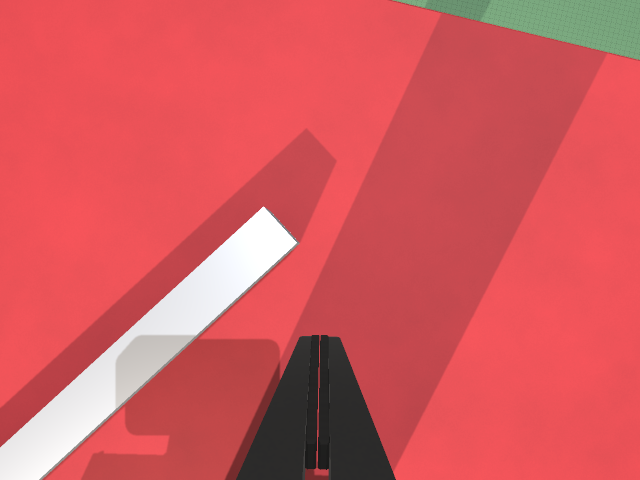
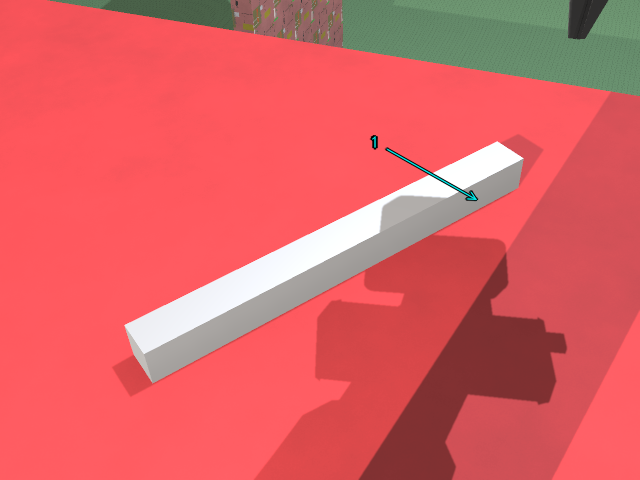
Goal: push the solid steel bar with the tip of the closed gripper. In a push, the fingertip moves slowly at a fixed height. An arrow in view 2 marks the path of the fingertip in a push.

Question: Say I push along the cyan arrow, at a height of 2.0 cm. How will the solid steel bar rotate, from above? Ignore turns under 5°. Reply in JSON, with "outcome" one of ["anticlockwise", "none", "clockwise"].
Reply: {"outcome": "clockwise"}

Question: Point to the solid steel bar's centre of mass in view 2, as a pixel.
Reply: [345, 248]
